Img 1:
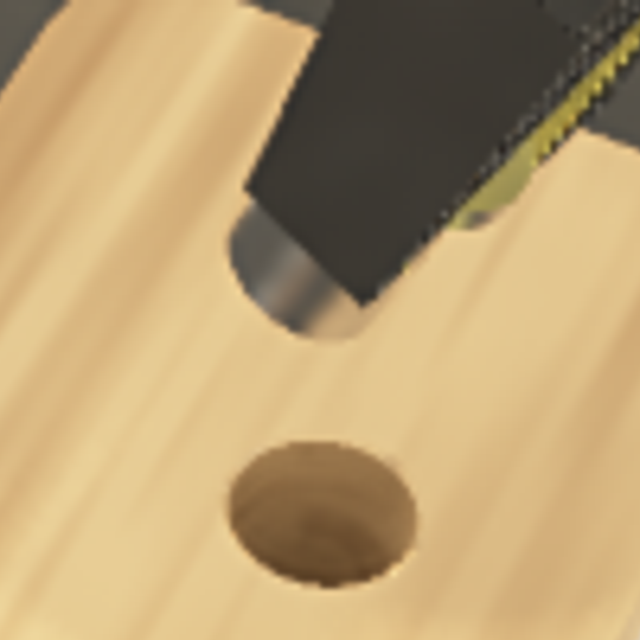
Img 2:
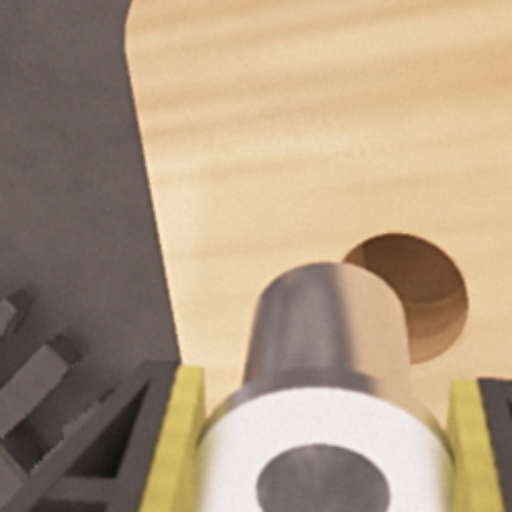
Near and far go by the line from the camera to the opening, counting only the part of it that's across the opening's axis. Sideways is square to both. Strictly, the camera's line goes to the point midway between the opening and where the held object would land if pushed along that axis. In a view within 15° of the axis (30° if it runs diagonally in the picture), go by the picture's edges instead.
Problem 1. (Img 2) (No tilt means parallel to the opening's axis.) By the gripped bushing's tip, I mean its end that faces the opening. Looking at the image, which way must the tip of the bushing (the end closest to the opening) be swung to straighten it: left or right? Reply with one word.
right
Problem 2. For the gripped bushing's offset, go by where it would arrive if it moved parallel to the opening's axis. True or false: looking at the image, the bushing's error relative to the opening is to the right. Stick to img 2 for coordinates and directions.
False
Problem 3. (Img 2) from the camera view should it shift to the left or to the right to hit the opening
to the right
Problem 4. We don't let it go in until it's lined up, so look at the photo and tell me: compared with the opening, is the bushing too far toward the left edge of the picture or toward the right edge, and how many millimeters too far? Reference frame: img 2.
Toward the left edge, 5 mm
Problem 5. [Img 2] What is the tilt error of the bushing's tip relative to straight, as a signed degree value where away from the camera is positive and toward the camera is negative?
-12°
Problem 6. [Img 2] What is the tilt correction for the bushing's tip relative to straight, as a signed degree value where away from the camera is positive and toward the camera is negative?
+12°
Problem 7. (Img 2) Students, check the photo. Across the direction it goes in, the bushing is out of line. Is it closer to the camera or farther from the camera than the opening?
Closer
